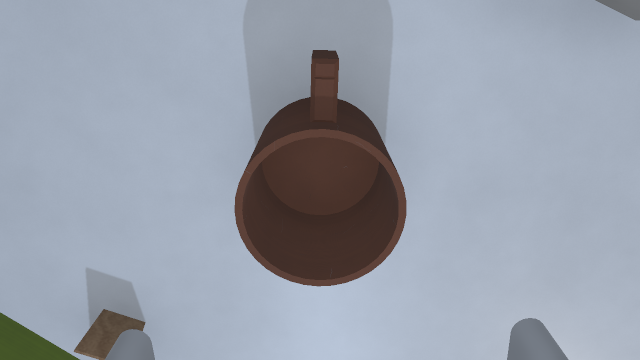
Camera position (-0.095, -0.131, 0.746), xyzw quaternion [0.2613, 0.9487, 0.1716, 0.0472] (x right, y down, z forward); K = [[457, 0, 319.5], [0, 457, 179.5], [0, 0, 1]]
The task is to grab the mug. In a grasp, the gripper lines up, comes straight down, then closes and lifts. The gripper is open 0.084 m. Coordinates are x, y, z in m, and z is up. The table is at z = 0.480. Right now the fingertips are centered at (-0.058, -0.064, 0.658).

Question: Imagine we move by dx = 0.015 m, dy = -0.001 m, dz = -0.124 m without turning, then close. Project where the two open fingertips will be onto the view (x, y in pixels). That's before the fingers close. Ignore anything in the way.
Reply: (213, 190) and (381, 184)

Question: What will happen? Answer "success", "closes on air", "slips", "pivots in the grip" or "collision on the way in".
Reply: collision on the way in

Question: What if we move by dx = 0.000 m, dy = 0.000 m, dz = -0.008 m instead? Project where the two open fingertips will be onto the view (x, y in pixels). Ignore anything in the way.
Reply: (166, 335) and (495, 326)

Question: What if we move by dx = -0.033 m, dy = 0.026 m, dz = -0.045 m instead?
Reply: (326, 274) and (578, 267)

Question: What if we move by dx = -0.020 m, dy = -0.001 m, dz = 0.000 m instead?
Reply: (219, 318) and (583, 307)
